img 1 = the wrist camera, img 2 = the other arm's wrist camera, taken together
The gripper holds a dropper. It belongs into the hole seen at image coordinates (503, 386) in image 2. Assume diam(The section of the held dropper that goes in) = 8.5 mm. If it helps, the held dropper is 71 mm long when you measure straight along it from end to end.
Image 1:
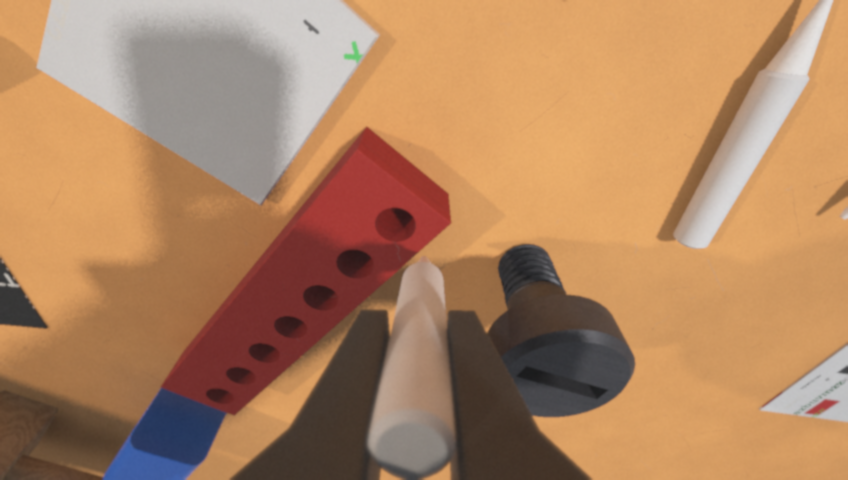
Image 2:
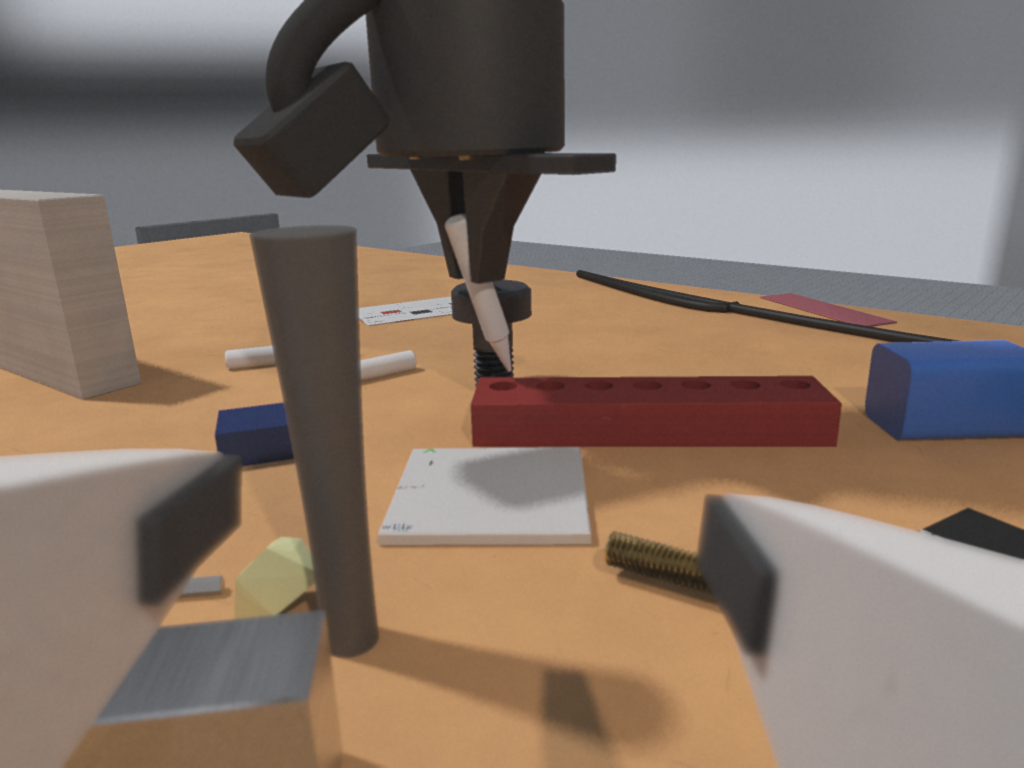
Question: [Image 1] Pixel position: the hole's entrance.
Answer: [395, 225]
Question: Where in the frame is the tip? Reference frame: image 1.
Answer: [424, 258]
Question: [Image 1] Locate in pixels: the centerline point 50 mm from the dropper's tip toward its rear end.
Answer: [417, 352]
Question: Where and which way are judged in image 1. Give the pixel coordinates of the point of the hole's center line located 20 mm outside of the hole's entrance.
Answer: [389, 270]
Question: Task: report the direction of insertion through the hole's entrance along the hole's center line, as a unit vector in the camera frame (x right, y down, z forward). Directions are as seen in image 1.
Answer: [0.01, -0.58, 0.81]
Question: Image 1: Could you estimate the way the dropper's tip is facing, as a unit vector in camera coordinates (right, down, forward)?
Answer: [0.02, -0.27, 0.96]
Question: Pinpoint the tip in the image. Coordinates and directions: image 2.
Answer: [509, 370]
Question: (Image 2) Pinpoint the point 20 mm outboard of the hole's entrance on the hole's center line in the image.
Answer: [501, 339]
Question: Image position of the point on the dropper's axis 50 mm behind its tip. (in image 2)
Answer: [473, 266]
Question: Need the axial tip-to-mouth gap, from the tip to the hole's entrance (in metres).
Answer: 0.0027 m
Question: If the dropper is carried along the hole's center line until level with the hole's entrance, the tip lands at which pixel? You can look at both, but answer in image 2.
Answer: [509, 376]
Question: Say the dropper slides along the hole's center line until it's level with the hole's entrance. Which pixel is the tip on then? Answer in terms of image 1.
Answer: [424, 252]
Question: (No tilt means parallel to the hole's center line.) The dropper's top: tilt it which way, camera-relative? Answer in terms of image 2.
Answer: Away from the camera.
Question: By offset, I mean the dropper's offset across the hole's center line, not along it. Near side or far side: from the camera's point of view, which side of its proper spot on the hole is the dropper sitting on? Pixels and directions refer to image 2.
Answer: Far side
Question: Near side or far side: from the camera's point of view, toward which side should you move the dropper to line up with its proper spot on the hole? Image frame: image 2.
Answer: Near side
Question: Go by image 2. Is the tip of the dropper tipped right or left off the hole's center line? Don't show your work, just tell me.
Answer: Right
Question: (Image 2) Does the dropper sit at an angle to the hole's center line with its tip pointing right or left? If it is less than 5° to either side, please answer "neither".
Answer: Right
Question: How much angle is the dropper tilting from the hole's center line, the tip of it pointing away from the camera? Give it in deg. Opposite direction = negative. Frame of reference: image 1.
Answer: 20
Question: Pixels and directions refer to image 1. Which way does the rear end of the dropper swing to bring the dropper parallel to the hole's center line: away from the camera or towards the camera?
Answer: Away
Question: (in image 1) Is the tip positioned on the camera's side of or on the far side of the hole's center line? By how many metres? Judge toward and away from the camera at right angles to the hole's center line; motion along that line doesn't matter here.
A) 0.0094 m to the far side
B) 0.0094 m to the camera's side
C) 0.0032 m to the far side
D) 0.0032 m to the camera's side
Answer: A
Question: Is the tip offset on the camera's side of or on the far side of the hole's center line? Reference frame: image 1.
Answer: Far side
